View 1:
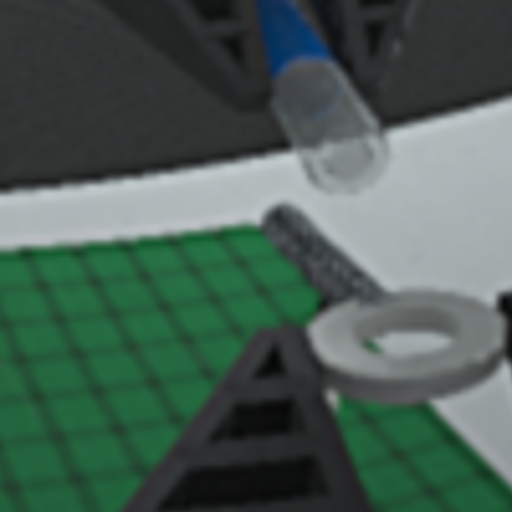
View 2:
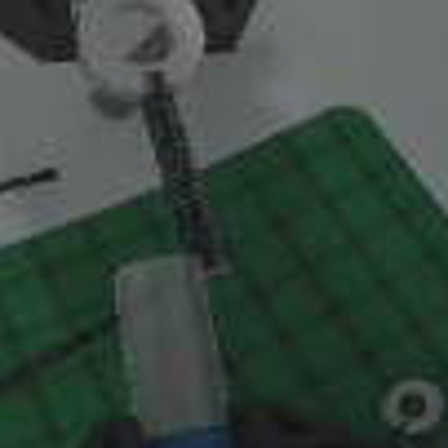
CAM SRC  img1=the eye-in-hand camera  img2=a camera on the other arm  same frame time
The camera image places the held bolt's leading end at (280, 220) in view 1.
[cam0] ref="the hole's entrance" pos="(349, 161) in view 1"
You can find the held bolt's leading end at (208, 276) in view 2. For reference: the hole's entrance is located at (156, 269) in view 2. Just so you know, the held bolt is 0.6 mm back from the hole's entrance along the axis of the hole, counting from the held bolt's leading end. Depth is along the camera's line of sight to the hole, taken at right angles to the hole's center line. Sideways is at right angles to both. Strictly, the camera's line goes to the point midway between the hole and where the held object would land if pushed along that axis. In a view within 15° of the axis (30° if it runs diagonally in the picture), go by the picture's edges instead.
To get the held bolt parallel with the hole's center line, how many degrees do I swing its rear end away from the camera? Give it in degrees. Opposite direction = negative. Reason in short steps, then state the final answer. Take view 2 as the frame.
Tip at (208, 276)
30 mm back along its center line: (148, 68)
If it were straight, that would be at (168, 79)
The difference has a component of 18.8 px nearer to the camera
At about 3.51 px/mm, that's 18.8 / 3.51 = 5.4 mm
Its rear end leans asin(5.4 / 30) = 10° that way, so its tip points further from the camera
Final answer: 10
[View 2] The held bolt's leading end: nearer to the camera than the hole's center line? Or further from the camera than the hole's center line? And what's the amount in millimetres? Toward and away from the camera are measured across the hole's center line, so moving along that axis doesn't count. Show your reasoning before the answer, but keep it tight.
View 2: tip at (208, 276), hole at (156, 269)
View 1: tip at (280, 220), hole at (349, 161)
Let g be the gap along the axis, d the offset away from view 2's camera, and s the offset to the right in view 2
s ≈ 5.8 mm
In view 2 it looks -2.3 mm out along the axis: 0.95 g - 0.32 d + 0.01 s = -2.3
In view 1 it looks 2.5 mm out along the axis: 0.54 g + 0.62 d - 0.57 s = 2.5
Solving: g = 0.5 mm, d = 8.9 mm
Final answer: 8.9 mm further
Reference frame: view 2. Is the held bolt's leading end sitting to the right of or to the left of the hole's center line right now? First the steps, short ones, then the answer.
Tip at (208, 276), hole at (156, 269)
Gap along the axis ≈ 0.6 mm
Pushed straight in, it lands at (209, 280)
Its miss has a component of 49.9 px to the right
Scale that way ≈ 8.59 px/mm
Offset = 49.9 / 8.59 = 5.8 mm
Final answer: Right
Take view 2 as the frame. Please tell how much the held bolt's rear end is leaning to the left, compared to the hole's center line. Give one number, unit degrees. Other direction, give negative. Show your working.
Tip at (208, 276)
30 mm back along its center line: (148, 68)
If it were straight, that would be at (168, 79)
The difference has a component of 18.0 px to the left
At about 7.44 px/mm, that's 18.0 / 7.44 = 2.4 mm
Its rear end leans asin(2.4 / 30) = 5° that way, so its tip points to the right
Final answer: 5
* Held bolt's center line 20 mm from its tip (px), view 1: (345, 285)
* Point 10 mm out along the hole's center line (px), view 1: (373, 201)
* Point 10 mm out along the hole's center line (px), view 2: (144, 195)
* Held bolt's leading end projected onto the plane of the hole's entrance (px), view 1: (279, 217)
